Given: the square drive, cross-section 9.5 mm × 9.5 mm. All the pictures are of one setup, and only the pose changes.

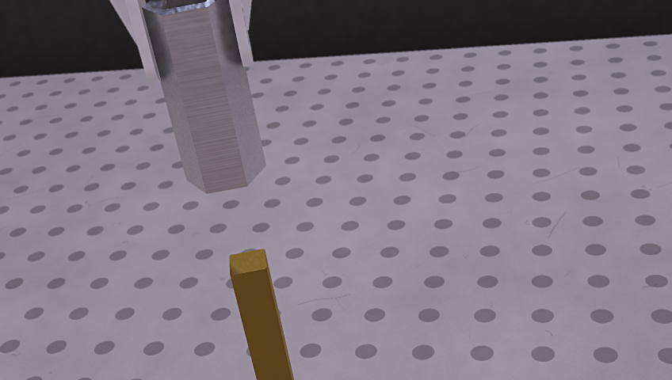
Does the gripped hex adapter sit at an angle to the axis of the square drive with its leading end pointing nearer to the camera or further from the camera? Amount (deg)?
0.0°

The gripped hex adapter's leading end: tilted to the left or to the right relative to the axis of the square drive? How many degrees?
0.0°

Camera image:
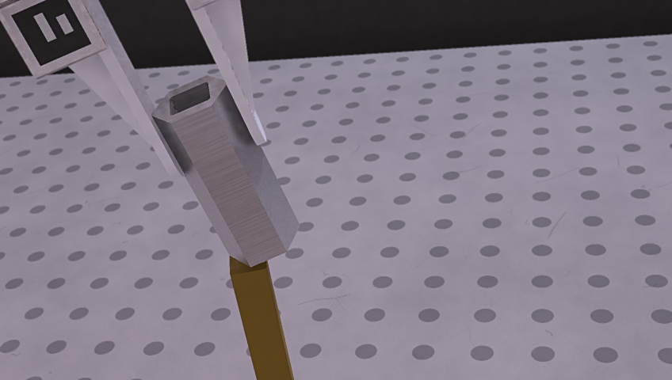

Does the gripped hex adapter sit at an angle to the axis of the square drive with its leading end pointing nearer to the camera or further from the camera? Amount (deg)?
1.8° further

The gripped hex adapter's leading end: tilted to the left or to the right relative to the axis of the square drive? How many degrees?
12.8° right

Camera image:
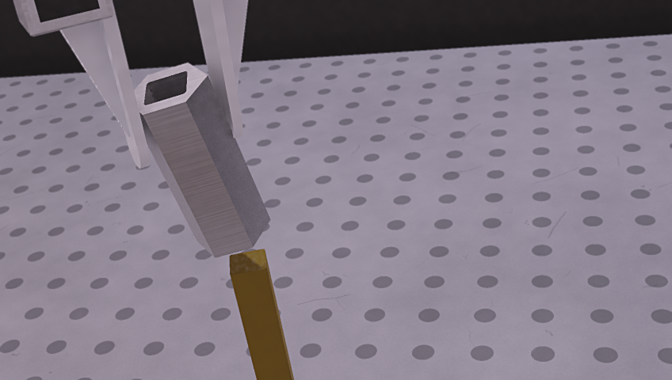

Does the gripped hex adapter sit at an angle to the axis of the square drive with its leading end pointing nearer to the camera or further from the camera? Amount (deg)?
6.8° further

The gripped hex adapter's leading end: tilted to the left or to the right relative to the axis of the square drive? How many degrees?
9.2° right

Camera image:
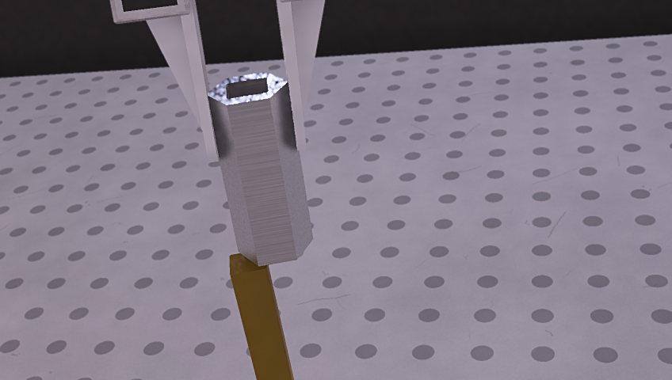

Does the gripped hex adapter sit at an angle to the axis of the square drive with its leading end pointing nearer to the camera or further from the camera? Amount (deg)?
1.3° nearer

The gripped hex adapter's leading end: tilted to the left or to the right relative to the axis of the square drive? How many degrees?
1.6° left

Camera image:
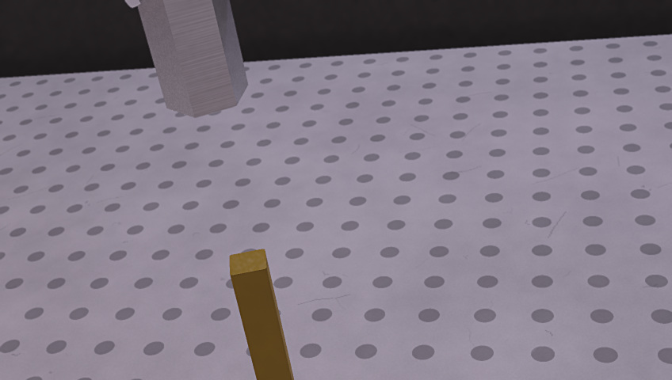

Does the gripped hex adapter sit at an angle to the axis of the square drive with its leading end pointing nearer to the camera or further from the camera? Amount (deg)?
3.6° further

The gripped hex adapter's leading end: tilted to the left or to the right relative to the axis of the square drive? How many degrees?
0.8° right

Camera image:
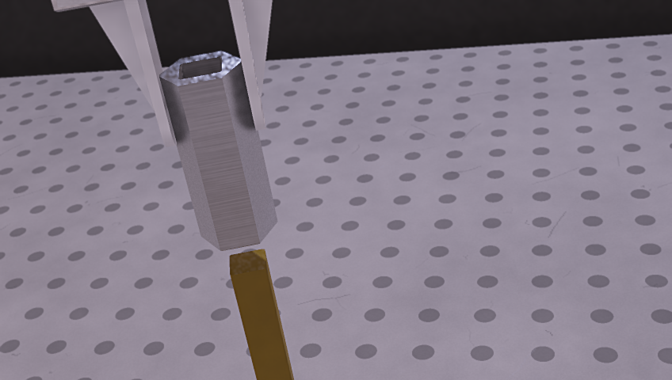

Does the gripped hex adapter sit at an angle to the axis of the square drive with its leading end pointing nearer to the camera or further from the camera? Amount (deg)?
0.3° nearer

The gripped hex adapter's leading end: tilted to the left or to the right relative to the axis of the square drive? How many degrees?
0.1° right
